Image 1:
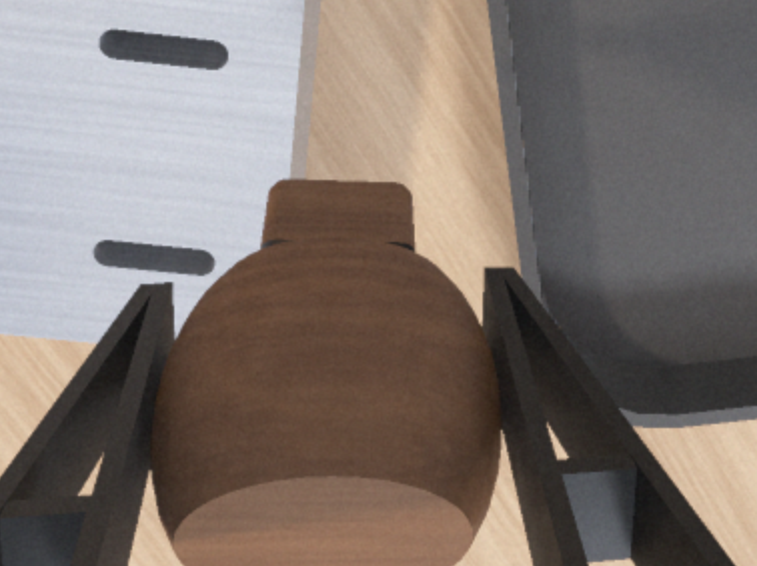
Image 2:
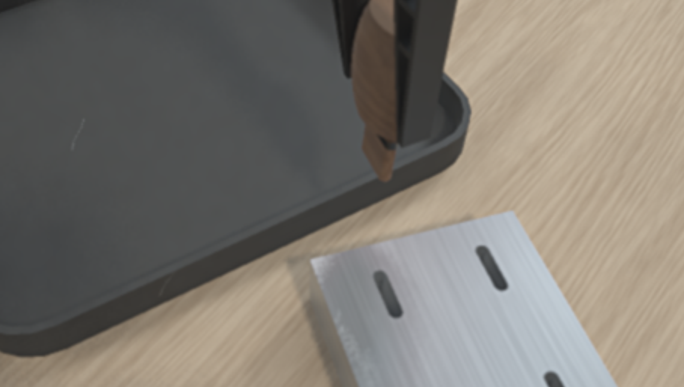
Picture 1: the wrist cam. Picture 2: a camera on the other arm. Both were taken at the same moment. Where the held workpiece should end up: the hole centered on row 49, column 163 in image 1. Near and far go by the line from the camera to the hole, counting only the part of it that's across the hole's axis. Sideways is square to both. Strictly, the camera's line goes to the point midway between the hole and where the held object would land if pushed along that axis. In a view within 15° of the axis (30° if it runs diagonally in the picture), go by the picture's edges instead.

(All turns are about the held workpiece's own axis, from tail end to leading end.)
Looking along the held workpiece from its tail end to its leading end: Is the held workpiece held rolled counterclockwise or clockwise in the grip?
Clockwise
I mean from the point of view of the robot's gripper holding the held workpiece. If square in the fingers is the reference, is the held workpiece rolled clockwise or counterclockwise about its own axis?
Clockwise
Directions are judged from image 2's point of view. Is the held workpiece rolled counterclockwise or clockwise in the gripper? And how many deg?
3° clockwise
